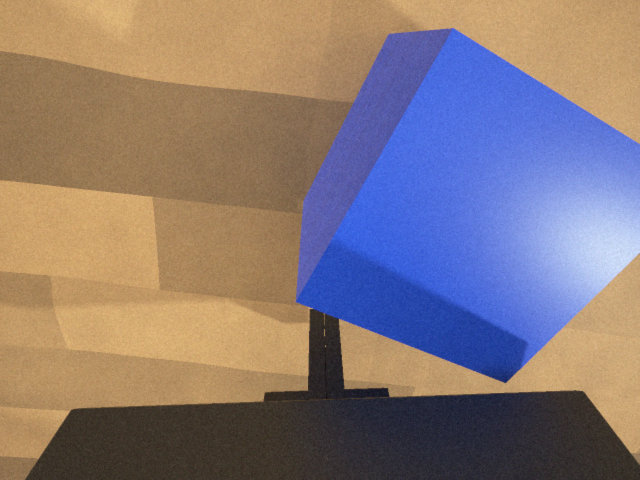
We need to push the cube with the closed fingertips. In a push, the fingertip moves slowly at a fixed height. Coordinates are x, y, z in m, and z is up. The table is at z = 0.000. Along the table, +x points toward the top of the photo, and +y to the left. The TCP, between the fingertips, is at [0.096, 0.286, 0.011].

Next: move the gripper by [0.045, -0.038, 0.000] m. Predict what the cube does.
It slides, and turns counterclockwise by about 30° (seen from above).

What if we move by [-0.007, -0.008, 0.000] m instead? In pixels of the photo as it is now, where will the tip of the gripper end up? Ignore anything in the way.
[346, 346]
